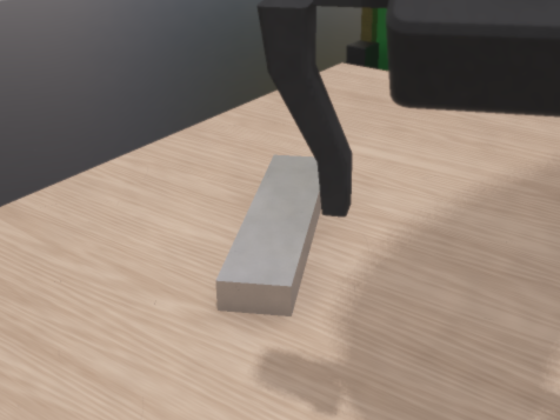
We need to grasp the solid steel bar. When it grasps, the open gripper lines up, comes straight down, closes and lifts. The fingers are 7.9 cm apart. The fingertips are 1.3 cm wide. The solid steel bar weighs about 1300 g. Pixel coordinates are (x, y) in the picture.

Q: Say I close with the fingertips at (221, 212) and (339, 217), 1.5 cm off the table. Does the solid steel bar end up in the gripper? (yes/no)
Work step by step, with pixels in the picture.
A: Way in: clear.
The fingers overlap it by 0.5 cm from their tips.
Width at the pads: 4.3 cm
Once gripped, the pads press on it head-on.
Weight: about 1300 g
Center of mass: (281, 223), 0.1 cm horizontally from the middle of where it's gripped
The pads can hold that.
Answer: yes
